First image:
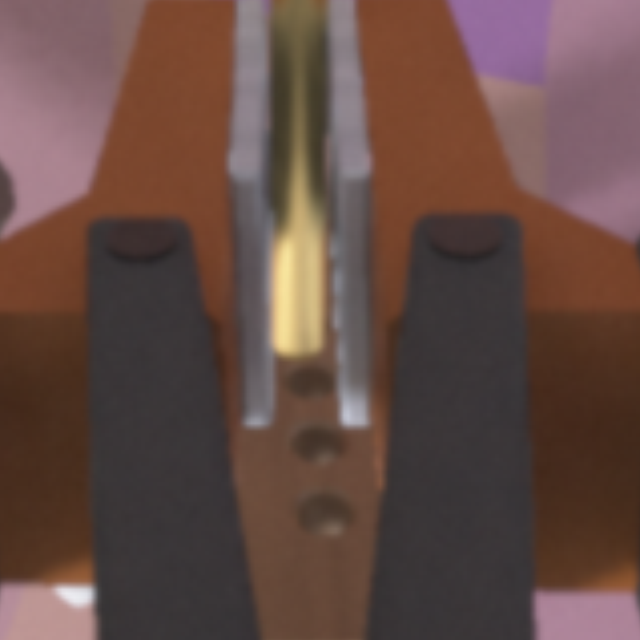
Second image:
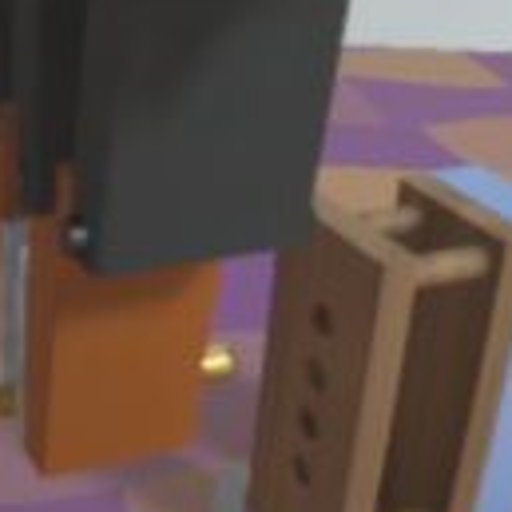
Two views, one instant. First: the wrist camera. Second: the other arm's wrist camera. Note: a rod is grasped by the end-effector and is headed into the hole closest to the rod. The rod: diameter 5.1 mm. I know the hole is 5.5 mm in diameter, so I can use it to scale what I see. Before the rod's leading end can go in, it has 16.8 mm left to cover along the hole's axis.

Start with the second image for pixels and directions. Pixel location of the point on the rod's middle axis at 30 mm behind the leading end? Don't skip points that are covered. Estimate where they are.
(43, 394)

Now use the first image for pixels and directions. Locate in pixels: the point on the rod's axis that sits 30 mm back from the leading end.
(299, 68)

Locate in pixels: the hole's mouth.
(324, 510)

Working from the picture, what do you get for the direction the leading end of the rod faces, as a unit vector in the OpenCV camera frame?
[0.04, 0.92, 0.39]

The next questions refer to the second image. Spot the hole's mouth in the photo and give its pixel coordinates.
(321, 323)

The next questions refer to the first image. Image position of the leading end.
(297, 355)

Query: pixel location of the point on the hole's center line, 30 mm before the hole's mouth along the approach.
(323, 245)

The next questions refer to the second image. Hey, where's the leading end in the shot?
(234, 359)

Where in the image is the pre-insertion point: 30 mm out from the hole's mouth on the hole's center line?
(148, 357)

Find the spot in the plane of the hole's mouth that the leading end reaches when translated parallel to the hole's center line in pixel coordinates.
(327, 339)

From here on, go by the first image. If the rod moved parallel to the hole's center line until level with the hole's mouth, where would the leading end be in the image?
(299, 497)
